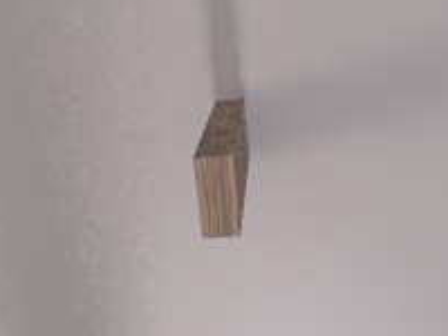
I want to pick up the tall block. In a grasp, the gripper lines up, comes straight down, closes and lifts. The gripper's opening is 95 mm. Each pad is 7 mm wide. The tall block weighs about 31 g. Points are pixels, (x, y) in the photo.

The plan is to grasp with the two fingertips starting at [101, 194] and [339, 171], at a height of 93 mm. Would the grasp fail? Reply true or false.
false
